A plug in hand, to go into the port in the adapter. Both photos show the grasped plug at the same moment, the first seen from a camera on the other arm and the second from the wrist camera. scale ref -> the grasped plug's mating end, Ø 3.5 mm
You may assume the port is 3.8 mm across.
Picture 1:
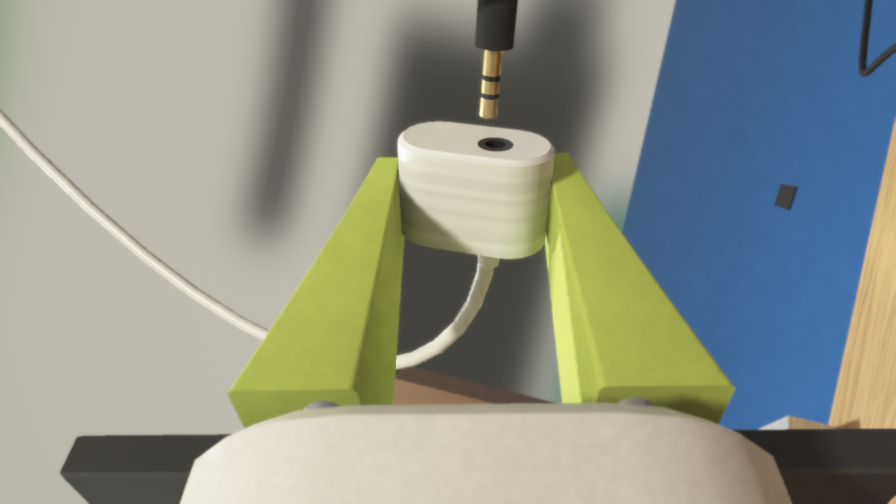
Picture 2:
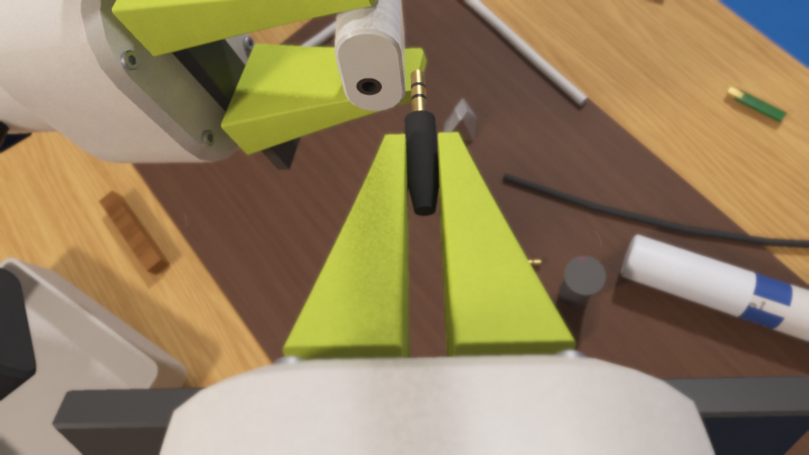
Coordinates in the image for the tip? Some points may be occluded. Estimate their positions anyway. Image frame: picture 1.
(488, 117)

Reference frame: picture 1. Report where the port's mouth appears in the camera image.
(495, 144)

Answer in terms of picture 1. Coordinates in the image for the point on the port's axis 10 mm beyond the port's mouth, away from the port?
(498, 90)

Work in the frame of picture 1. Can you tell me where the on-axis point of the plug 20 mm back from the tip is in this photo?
(496, 12)

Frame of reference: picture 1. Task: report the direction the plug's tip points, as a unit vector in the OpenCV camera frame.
[-0.05, 0.85, 0.52]

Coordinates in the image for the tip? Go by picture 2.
(417, 73)

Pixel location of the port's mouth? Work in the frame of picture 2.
(369, 86)

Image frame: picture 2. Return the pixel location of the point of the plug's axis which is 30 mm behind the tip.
(423, 178)

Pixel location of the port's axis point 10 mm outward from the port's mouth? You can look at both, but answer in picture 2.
(368, 118)

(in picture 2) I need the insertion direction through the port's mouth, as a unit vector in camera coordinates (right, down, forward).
[-0.01, -0.89, 0.45]

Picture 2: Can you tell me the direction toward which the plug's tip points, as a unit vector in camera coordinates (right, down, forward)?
[-0.03, -0.91, 0.42]

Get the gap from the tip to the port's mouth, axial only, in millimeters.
0.2 mm

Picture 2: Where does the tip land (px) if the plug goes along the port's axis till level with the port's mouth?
(417, 72)

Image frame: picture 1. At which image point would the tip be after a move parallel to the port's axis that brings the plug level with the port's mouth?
(488, 118)

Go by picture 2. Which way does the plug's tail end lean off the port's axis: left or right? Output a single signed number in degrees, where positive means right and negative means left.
1

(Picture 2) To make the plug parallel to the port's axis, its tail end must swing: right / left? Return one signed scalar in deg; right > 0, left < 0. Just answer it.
-1

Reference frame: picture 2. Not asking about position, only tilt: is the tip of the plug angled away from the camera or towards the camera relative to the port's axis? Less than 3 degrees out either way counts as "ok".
ok

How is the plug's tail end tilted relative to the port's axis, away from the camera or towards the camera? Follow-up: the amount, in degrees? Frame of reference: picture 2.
Away, 1 degree

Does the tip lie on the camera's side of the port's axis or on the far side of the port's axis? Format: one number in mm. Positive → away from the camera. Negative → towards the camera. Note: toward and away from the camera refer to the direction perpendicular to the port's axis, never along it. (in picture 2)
-5.3

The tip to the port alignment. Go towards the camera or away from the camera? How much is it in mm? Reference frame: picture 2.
Away, 5.3 mm

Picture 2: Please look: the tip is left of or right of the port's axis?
Right

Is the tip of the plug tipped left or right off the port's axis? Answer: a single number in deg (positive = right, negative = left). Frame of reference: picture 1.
-2
